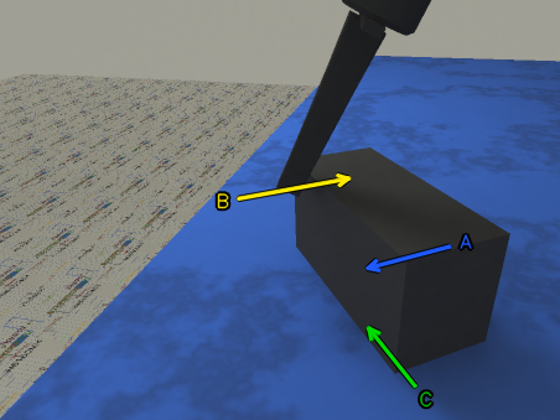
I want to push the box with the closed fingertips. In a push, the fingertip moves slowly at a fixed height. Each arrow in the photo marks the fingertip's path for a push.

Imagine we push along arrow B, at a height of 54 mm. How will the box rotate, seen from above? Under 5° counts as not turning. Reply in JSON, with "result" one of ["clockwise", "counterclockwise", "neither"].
{"result": "clockwise"}
